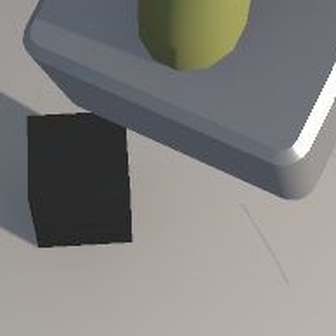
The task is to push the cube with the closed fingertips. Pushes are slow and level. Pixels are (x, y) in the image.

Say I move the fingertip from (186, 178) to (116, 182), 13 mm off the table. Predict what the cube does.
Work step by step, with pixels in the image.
In the image, it goes mostly left.
The center of mass is at (80, 180). Projected to the push's height, it's at (81, 184).
The push's line passes through the center of mass.
Pushing left, through the center of mass, slides it with almost no turn.
Answer: It slides along with almost no turn.
